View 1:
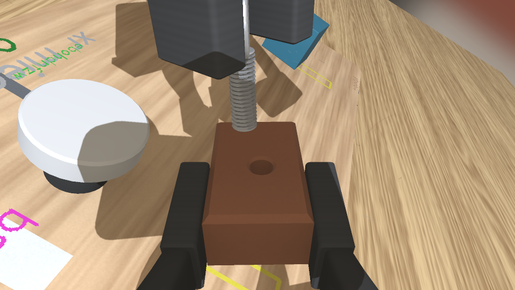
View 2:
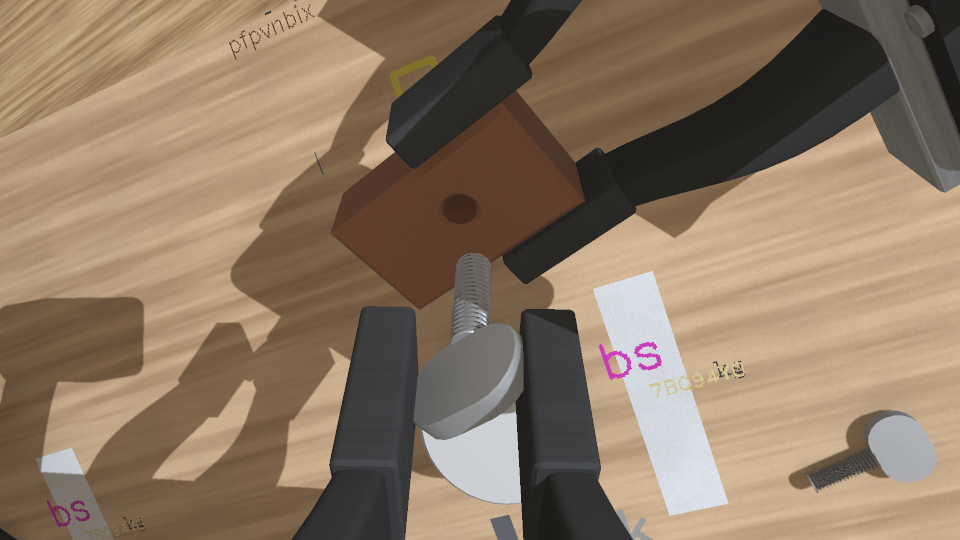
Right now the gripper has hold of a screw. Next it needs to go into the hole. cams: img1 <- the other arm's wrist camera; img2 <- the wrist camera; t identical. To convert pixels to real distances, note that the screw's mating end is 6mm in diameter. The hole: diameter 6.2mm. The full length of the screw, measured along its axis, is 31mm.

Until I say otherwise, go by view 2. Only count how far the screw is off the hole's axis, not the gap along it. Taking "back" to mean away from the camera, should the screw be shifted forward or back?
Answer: forward
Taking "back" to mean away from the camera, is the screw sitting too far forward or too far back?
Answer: too far back
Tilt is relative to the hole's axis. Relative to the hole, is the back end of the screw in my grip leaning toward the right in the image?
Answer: No
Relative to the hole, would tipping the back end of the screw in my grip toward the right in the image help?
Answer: Yes
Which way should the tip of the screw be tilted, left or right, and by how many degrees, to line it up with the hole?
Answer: Left, 1.5 degrees
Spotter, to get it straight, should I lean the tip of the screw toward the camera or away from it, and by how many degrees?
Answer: Away from the camera, 3.0°
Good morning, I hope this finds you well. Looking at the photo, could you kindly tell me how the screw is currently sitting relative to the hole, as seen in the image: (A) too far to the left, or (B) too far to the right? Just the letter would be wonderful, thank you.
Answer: B
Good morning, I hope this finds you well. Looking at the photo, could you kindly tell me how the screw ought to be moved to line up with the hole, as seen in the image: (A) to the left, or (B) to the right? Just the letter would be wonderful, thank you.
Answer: A
